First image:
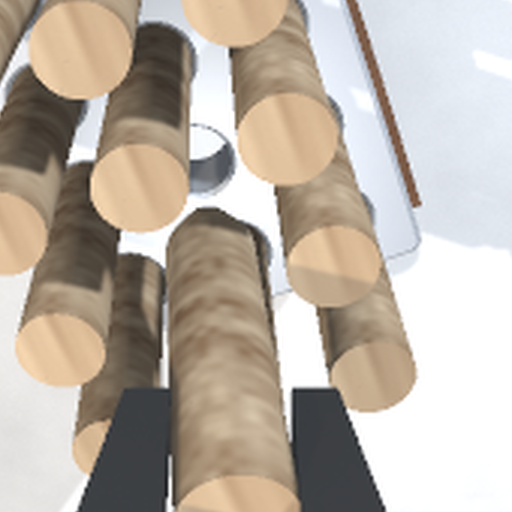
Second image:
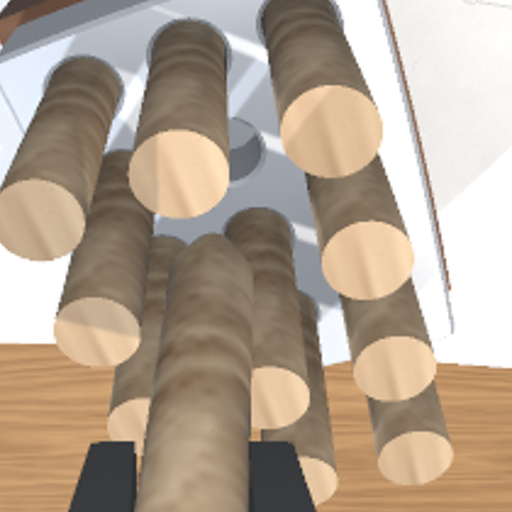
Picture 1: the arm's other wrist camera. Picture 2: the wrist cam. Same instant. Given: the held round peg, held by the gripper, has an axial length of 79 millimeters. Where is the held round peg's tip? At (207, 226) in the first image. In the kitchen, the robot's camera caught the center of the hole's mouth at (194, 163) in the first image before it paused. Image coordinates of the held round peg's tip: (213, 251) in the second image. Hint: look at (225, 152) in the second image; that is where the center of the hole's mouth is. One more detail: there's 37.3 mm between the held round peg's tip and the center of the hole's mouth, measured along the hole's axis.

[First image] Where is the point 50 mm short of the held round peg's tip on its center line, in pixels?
(224, 385)
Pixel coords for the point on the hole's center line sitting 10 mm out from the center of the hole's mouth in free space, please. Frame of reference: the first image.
(194, 183)
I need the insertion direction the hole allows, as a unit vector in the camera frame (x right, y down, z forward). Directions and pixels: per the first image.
[-0.02, -0.35, 0.94]
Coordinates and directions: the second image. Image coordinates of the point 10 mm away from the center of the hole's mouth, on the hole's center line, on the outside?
(226, 171)
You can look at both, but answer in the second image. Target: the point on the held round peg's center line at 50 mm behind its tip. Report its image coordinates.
(198, 427)
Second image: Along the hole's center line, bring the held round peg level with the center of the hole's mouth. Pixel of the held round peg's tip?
(213, 169)
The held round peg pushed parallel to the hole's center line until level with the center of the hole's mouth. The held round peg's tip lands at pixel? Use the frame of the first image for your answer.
(206, 144)
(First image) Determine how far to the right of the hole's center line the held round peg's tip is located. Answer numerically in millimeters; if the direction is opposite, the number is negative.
2.7
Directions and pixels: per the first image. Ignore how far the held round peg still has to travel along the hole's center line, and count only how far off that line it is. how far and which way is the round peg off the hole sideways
2.7 mm right
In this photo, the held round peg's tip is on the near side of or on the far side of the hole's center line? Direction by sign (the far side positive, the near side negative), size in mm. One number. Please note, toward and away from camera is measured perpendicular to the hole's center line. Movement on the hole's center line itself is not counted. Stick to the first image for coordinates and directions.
-4.5
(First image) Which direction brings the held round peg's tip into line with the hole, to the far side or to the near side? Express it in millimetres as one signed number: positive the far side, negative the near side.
4.5
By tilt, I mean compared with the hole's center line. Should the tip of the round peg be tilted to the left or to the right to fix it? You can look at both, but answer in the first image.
The tip should be tilted to the right.
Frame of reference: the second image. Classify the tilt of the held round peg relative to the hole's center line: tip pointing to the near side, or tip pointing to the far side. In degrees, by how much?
near side, 1°
